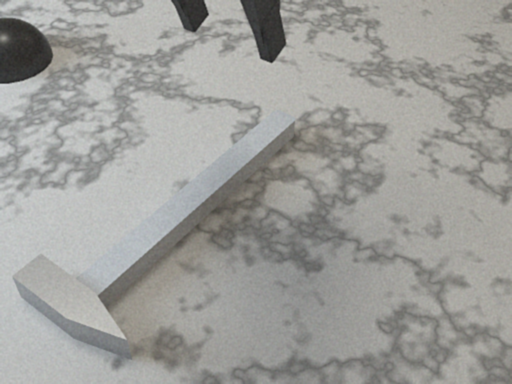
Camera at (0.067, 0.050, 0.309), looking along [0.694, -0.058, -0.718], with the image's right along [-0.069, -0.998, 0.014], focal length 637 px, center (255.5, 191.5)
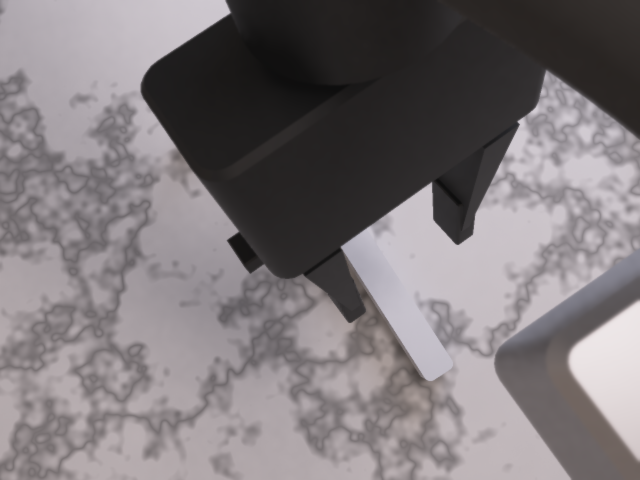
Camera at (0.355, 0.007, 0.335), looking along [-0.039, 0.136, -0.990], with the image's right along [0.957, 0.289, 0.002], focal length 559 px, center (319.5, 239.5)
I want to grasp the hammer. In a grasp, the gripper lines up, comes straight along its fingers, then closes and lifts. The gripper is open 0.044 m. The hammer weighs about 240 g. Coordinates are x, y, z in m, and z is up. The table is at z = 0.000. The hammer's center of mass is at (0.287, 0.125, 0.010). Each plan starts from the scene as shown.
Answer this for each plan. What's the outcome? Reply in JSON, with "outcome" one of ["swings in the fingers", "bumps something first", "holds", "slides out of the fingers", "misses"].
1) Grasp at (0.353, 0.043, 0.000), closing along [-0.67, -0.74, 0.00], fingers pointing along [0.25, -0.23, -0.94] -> {"outcome": "bumps something first"}
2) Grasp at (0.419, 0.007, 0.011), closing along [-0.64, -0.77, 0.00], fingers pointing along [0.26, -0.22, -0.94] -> {"outcome": "swings in the fingers"}
